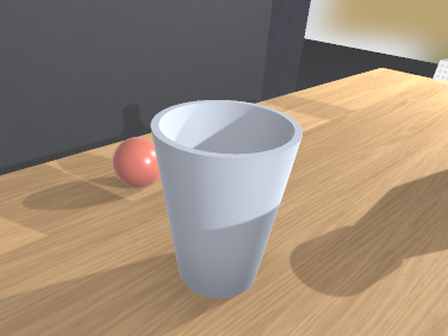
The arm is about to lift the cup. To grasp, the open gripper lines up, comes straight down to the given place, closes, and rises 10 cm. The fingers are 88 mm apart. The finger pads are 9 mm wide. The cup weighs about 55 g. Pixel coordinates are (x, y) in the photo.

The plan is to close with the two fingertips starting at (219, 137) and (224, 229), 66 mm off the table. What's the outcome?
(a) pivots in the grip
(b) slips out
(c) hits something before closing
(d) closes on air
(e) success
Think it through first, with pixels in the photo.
Way in: clear.
The fingers overlap it by 26 mm from their tips.
Width at the pads: 66 mm
Once gripped, the pads press on it head-on.
Weight: about 55 g
Center of mass: (221, 209), 2 mm horizontally from the middle of where it's gripped
The pads can hold that.
Answer: e
